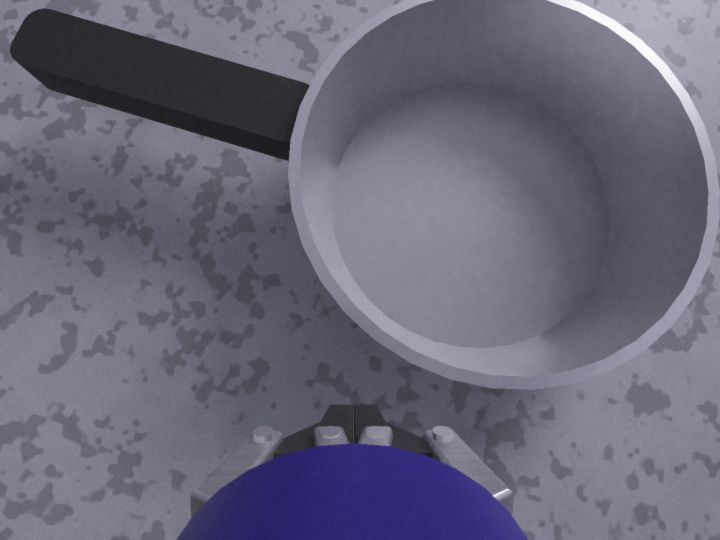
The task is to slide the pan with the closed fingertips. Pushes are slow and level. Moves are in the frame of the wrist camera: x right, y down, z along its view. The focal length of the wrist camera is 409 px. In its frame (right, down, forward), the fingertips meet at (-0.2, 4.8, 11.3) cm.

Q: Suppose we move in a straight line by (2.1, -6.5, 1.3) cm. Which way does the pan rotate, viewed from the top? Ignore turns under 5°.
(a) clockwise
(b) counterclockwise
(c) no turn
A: a

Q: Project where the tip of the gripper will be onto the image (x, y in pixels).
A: (420, 214)

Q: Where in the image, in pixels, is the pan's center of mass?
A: (458, 191)

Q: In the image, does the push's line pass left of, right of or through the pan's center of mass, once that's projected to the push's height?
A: Left of it
